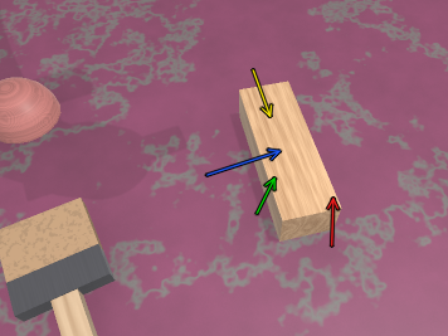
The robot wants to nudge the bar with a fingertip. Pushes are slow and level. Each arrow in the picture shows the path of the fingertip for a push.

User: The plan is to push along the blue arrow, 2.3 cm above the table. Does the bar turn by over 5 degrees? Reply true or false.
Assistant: false
